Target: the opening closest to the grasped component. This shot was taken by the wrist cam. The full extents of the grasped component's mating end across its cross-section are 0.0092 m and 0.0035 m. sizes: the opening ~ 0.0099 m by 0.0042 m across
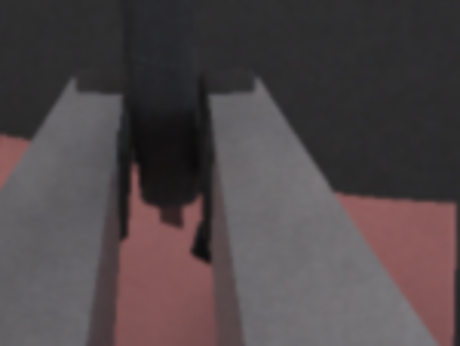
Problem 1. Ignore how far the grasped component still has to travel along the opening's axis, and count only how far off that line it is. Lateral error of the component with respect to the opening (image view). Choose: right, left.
Left
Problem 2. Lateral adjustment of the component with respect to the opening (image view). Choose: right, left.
Right
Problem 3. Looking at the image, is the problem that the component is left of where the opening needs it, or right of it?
It's left of it.
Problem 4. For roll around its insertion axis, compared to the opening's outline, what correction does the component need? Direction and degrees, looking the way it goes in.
Clockwise 14°
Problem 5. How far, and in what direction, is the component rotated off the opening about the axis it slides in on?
14 degrees counterclockwise
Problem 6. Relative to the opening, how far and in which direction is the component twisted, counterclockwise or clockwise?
It's twisted 14° counterclockwise.
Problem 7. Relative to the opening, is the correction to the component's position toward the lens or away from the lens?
Away from the lens
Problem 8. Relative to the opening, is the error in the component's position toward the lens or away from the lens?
Toward the lens
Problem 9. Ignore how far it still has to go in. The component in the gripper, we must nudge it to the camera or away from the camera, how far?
Away from the camera, 3.1 mm.
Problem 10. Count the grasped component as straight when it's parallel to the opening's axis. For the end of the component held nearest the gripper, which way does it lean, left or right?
left
